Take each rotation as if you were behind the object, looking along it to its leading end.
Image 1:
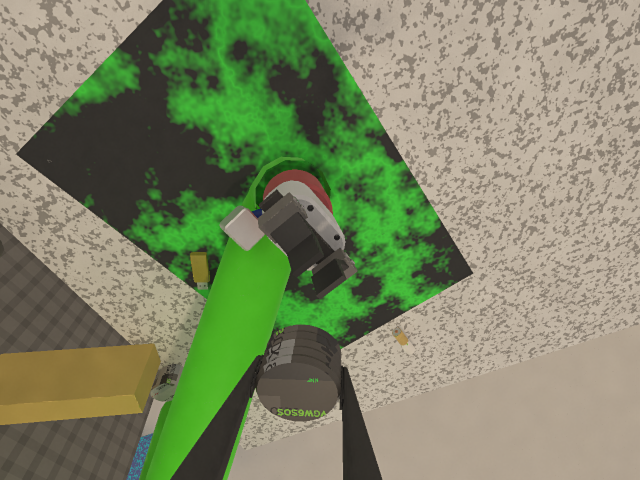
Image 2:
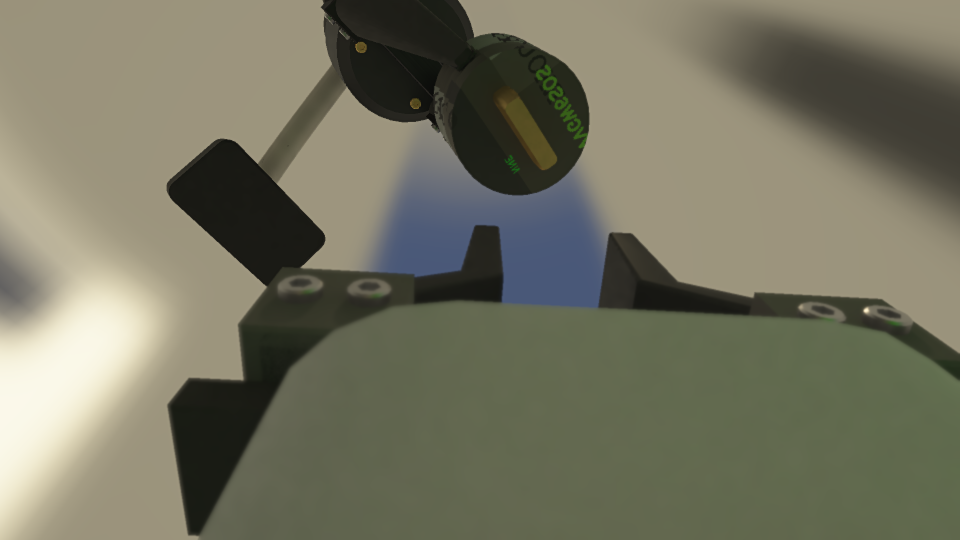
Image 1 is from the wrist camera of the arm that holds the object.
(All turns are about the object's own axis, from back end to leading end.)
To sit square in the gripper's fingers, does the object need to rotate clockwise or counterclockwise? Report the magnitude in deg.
7.3 degrees clockwise
